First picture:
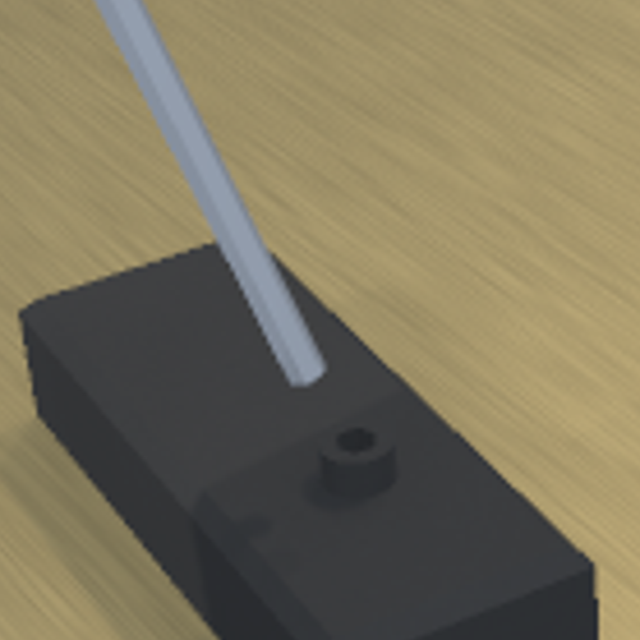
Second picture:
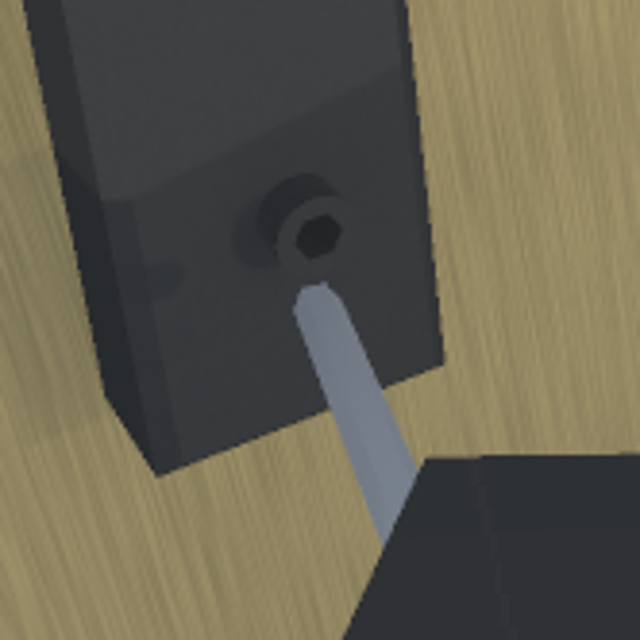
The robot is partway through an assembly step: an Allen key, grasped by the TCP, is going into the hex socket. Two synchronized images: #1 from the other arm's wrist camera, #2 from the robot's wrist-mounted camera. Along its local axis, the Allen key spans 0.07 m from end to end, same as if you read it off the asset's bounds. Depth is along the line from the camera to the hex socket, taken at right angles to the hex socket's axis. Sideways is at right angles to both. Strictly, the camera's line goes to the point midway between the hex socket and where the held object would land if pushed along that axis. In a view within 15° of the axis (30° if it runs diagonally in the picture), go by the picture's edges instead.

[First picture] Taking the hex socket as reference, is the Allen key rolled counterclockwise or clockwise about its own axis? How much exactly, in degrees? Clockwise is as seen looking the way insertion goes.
clockwise, 1°

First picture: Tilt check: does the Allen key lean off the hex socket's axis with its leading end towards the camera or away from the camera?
towards

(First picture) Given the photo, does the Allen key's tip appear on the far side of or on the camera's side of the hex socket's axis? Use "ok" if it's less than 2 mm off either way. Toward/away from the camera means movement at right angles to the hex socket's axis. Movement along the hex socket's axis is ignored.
ok

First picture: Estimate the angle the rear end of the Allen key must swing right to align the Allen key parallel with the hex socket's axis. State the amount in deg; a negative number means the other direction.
19
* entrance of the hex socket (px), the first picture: (356, 440)
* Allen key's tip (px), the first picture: (309, 376)
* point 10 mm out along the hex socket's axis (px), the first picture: (346, 337)
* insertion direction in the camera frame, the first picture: [0.04, 0.81, 0.59]
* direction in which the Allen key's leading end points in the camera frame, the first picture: [0.38, 0.80, 0.46]
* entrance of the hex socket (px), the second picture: (318, 236)
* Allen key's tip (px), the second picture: (316, 304)
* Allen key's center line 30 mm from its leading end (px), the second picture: (392, 487)
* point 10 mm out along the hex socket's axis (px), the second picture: (380, 306)
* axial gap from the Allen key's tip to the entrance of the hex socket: 7.5 mm
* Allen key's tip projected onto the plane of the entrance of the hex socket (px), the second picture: (272, 251)
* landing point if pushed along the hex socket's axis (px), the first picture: (317, 453)

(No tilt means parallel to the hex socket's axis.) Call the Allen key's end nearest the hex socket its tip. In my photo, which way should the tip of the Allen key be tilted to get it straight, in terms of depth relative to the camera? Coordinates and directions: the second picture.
Toward the camera

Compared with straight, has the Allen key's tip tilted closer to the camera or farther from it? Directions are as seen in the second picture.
Farther from the camera.

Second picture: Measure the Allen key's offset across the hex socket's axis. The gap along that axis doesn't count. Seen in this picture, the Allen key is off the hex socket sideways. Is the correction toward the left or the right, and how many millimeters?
Toward the right, 3.1 mm
